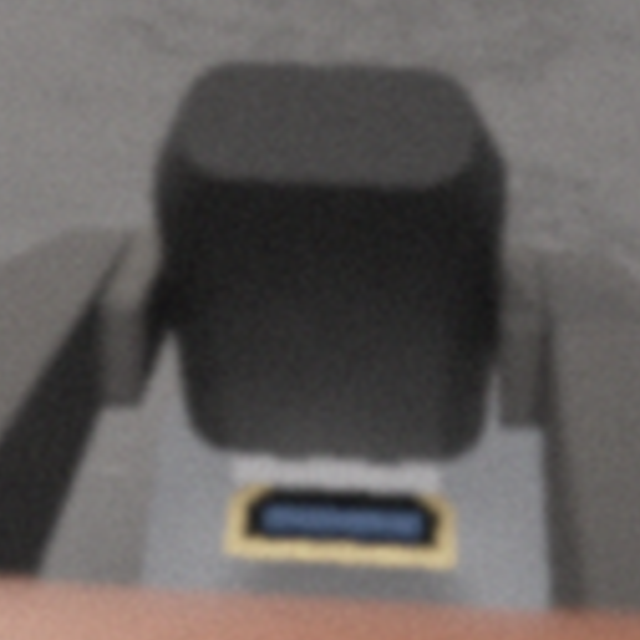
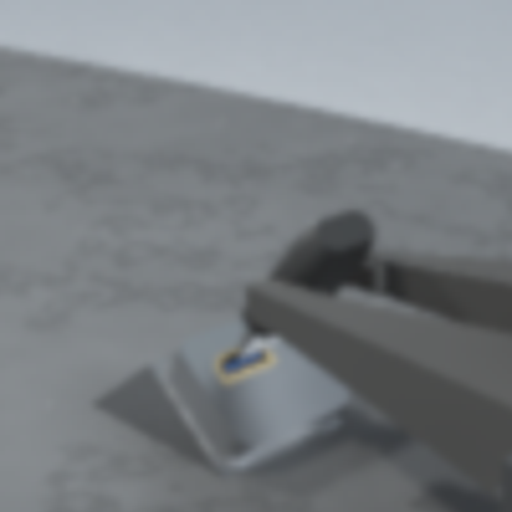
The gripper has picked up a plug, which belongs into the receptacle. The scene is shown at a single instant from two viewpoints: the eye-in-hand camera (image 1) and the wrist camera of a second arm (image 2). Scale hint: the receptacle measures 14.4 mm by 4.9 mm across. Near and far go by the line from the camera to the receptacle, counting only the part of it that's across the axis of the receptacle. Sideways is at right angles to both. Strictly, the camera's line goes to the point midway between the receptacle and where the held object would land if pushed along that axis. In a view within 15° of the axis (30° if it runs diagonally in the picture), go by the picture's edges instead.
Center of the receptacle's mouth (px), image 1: [342, 515]
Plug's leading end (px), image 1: [339, 459]
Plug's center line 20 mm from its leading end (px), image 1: [334, 313]
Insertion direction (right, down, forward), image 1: [0.03, 0.55, 0.83]
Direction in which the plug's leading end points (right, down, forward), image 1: [0.03, 0.55, 0.83]
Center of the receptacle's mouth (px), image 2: [243, 360]
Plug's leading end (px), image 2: [260, 338]
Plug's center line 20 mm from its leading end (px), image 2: [300, 287]
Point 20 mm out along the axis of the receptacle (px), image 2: [281, 311]
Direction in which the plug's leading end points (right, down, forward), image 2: [-0.32, 0.59, 0.74]
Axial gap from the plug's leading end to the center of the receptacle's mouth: 9 mm
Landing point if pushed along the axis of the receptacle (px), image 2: [242, 360]
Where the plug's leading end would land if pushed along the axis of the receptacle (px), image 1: [341, 515]
